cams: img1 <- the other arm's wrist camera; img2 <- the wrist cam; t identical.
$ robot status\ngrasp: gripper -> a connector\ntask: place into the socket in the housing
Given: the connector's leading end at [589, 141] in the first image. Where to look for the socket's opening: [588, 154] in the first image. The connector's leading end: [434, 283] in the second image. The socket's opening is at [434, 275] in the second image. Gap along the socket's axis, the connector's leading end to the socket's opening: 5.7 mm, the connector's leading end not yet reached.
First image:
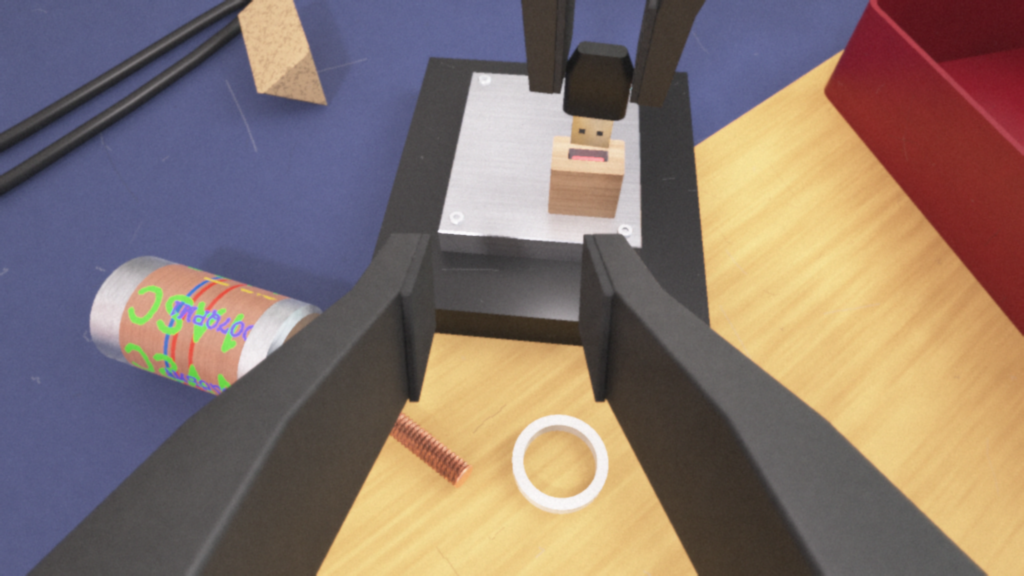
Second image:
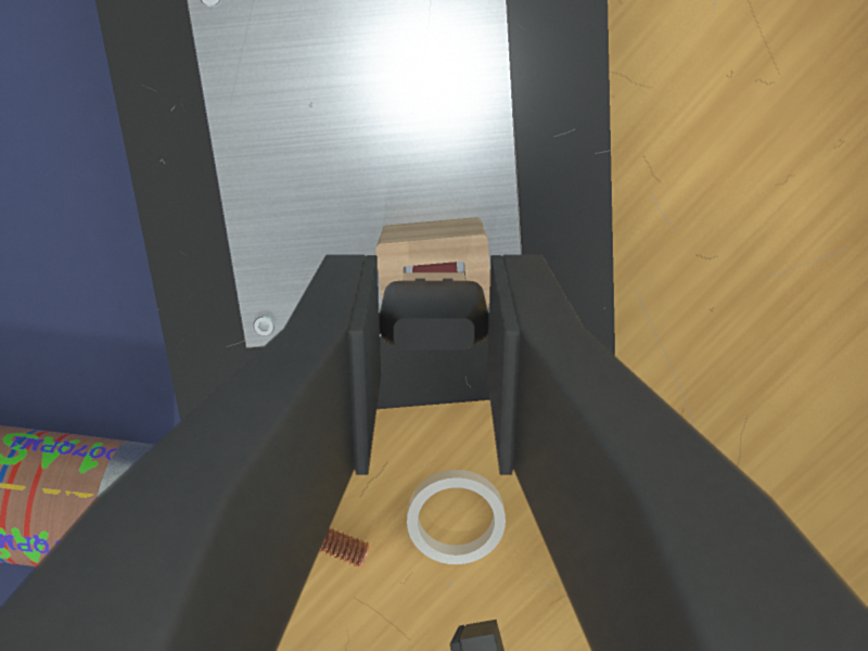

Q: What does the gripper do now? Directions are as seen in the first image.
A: Twist the connector 5 deg anticlockwise, as seen from its back end. Then guide it straight in.
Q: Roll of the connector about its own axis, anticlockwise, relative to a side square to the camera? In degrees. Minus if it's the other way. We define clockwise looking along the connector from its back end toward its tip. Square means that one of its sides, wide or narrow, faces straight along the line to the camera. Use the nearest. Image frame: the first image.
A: -1
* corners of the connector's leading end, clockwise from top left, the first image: [571, 134], [610, 139], [608, 149], [569, 144]
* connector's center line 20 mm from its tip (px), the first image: [597, 87]
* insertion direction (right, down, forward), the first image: [0.01, 0.55, 0.83]
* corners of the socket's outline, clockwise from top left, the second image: [402, 266], [464, 260], [466, 285], [405, 290]
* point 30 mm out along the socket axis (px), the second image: [434, 319]
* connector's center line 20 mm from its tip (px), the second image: [434, 312]
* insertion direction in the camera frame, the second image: [0.00, -0.30, 0.95]
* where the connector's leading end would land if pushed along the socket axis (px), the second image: [434, 276]
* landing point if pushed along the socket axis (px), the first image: [587, 155]
